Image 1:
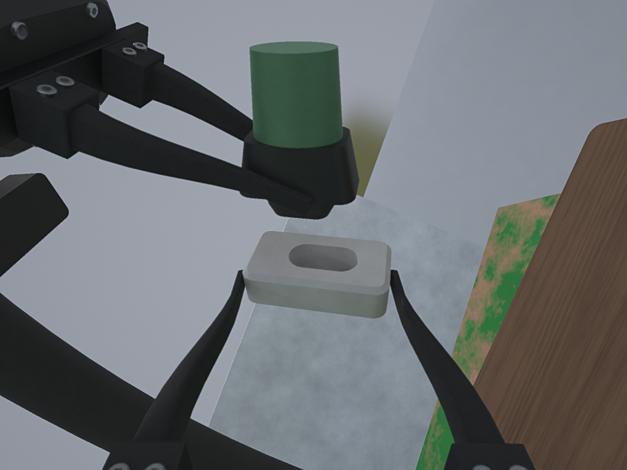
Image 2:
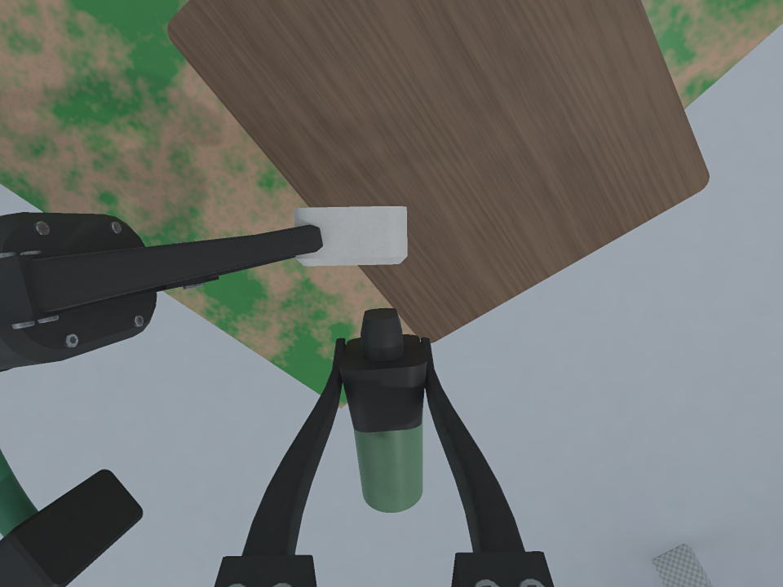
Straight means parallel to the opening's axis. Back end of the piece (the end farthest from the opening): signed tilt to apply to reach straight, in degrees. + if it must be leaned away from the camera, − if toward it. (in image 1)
-3°
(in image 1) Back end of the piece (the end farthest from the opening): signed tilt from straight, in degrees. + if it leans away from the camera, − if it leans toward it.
3°
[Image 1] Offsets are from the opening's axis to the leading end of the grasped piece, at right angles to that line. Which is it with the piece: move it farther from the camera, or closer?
Move it closer to the camera, 10.0 mm.
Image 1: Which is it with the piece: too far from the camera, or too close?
Too far from the camera, 10.0 mm.
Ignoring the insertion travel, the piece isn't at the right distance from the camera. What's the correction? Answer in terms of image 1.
Bring it closer to the camera.
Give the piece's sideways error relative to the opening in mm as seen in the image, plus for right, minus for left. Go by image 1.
-8.0 mm
